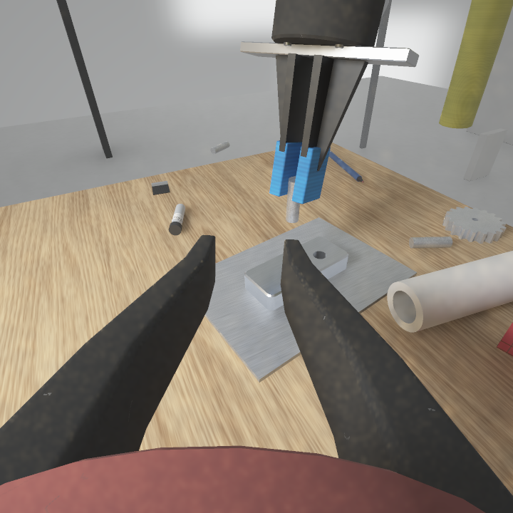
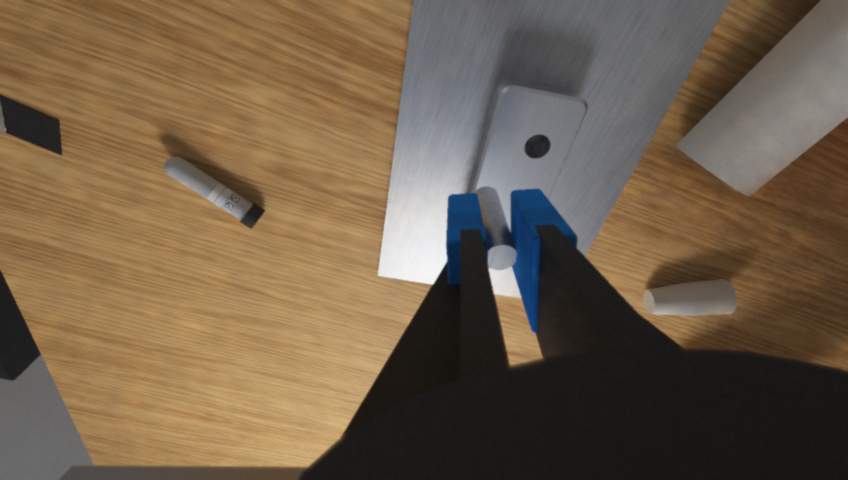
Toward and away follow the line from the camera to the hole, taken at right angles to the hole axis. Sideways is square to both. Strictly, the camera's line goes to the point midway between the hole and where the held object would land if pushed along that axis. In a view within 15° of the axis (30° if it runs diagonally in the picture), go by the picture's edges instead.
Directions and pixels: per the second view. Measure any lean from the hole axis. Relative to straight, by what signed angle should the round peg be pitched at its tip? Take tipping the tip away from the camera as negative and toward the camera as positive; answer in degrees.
-2°

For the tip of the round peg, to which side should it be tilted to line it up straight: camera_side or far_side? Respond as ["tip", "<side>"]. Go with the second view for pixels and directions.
["tip", "far_side"]

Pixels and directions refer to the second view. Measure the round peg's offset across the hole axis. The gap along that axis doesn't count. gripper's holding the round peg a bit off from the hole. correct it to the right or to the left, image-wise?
to the right

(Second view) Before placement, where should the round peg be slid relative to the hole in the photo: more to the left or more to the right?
It should be slid more to the right.

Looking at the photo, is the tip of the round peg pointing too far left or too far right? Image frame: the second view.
It's pointing too far left.

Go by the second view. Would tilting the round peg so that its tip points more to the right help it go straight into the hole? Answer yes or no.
yes
